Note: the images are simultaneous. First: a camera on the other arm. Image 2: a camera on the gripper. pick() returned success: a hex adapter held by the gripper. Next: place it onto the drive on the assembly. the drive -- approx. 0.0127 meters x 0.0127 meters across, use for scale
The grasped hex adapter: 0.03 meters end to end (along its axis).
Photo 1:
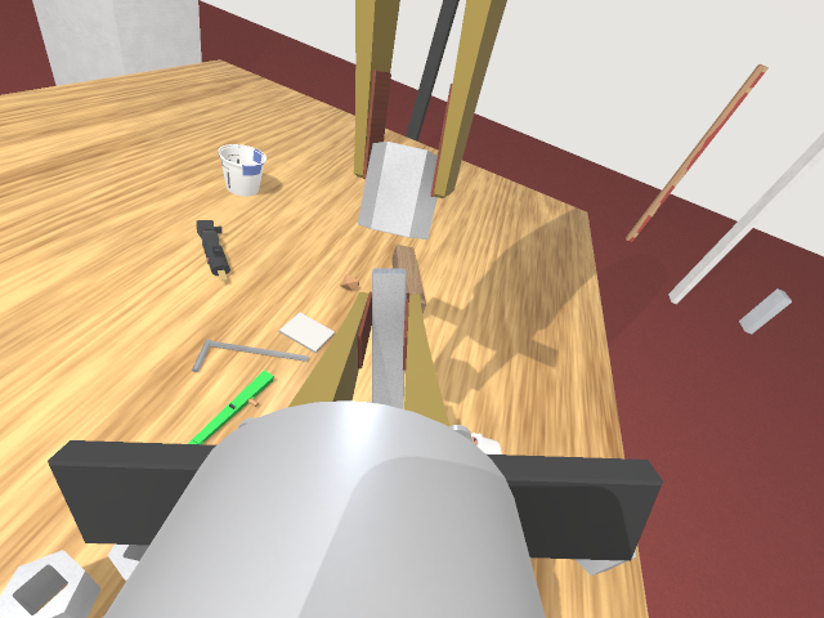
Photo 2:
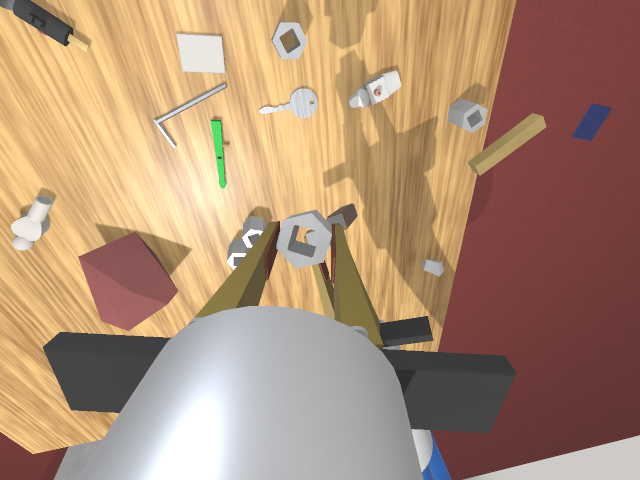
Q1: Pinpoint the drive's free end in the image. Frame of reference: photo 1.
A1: (389, 271)

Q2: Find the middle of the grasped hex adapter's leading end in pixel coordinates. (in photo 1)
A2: (392, 232)

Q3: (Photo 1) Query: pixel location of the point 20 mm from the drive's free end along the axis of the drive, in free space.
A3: (389, 217)

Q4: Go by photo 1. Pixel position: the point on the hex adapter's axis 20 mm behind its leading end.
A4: (403, 180)

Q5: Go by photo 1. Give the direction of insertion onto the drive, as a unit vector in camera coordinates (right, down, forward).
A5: [-0.02, 0.97, 0.25]

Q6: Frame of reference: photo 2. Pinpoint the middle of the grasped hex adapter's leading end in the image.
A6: (309, 232)

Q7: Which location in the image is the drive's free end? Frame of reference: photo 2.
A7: (317, 240)

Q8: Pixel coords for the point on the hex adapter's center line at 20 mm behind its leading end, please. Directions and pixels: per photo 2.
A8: (305, 238)

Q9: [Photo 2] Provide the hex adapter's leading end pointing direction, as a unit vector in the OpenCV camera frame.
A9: [0.06, -0.16, 0.99]

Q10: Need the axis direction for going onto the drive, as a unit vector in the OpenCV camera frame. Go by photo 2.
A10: [0.23, -0.22, 0.95]

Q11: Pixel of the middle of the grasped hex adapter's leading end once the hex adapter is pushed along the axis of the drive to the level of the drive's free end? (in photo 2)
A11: (315, 228)

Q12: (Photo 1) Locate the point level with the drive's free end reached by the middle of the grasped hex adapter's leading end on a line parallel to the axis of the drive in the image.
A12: (392, 267)

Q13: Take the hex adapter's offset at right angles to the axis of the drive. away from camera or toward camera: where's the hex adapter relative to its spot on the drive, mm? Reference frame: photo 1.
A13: away from camera, 7.8 mm

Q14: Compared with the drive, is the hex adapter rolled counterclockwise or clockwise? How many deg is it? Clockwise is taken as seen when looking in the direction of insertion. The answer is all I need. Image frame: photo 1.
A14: 36 deg clockwise

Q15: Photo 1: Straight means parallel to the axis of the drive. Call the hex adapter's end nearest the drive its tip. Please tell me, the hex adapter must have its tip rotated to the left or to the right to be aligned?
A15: To the right.

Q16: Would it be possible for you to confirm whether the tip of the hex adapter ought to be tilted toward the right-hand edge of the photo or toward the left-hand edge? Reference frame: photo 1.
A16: It ought to be tilted toward the right-hand edge.

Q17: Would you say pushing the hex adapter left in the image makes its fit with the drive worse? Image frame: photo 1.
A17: No

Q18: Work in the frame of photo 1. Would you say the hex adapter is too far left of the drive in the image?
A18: No

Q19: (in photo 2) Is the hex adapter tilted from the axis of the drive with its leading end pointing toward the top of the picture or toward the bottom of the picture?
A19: Down

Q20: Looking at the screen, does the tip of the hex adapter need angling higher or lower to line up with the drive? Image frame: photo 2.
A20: Higher
